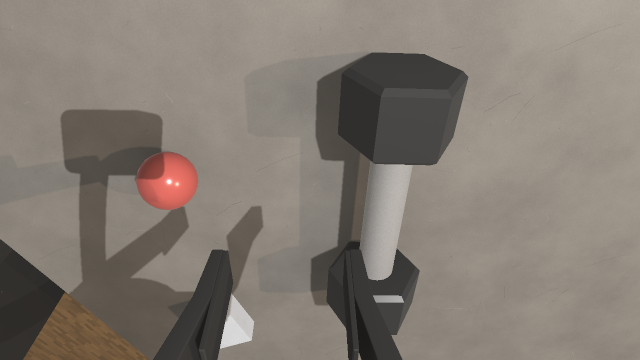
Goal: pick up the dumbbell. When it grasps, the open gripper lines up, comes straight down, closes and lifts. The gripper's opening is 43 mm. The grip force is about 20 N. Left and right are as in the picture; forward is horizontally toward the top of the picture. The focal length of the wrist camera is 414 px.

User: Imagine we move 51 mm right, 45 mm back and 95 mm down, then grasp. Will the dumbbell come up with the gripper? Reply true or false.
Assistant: true

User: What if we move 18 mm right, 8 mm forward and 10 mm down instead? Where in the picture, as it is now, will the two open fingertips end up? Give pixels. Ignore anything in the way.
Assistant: (277, 232) and (387, 232)

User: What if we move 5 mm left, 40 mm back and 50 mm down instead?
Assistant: (247, 249) and (327, 249)
